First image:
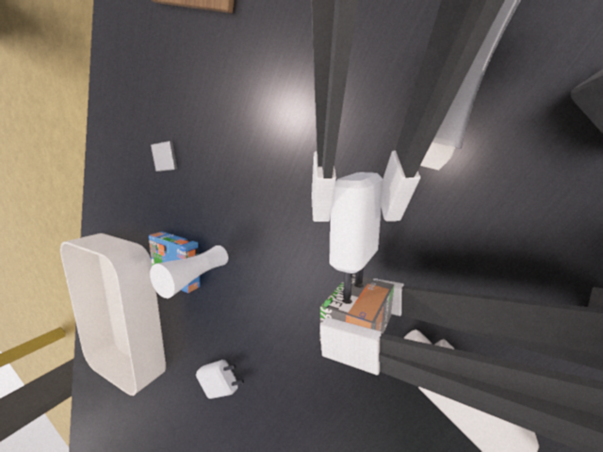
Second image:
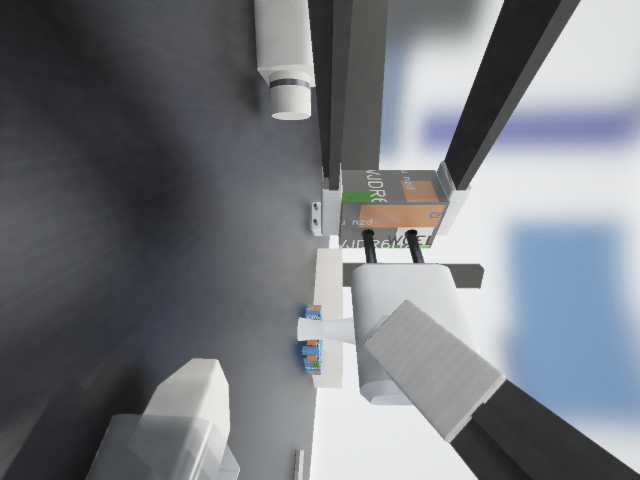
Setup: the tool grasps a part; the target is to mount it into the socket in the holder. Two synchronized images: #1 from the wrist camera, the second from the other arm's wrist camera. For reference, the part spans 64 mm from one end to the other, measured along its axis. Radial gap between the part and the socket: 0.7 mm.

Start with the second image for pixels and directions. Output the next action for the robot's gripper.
It's lined up and straight, so guide it straight in.
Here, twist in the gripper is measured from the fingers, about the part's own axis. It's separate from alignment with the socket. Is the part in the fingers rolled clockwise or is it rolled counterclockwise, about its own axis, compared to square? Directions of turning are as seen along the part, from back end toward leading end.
Clockwise
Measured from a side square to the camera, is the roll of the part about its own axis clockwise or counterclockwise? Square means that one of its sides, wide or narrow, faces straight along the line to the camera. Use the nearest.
Clockwise
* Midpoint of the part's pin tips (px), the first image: (353, 290)
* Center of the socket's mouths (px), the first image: (353, 292)
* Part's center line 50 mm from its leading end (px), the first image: (357, 204)
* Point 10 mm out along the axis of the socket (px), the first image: (354, 277)
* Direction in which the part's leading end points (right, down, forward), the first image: [0.01, 0.95, 0.31]
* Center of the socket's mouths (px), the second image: (389, 233)
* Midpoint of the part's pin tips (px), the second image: (389, 236)
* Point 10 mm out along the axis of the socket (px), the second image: (393, 251)
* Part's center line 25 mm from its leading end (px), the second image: (400, 285)
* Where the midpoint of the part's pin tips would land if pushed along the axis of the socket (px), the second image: (389, 234)
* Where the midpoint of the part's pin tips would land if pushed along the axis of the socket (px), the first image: (353, 292)
